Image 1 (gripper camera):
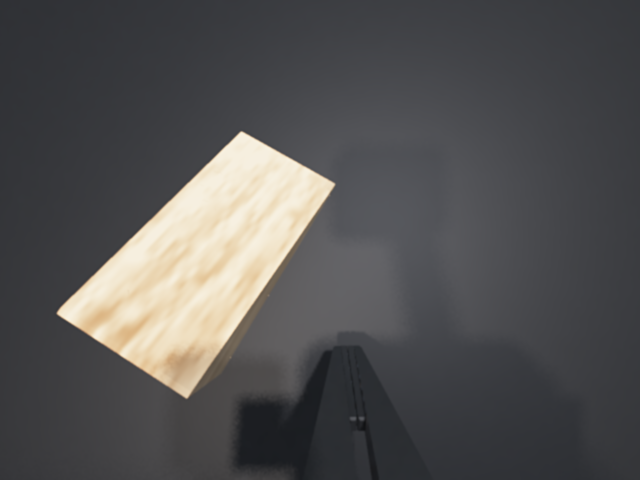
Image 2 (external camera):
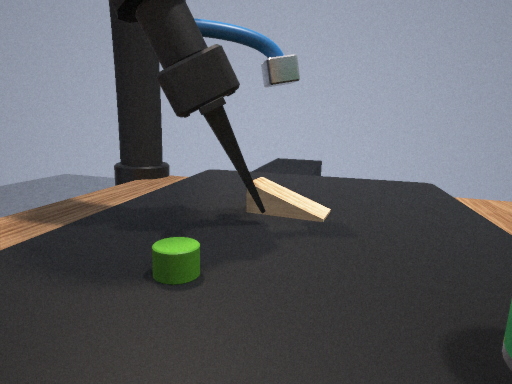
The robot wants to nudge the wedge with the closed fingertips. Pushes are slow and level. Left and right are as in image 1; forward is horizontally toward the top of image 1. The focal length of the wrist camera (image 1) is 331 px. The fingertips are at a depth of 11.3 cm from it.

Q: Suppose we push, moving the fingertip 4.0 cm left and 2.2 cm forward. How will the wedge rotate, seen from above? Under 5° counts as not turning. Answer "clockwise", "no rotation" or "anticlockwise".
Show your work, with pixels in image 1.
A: The push goes from (346, 350) to (233, 284).
In image 1, it goes mostly left.
The center of mass is at (207, 268).
The push's line passes through the center of mass.
Pushing left, through the center of mass, slides it with almost no turn.
Answer: no rotation
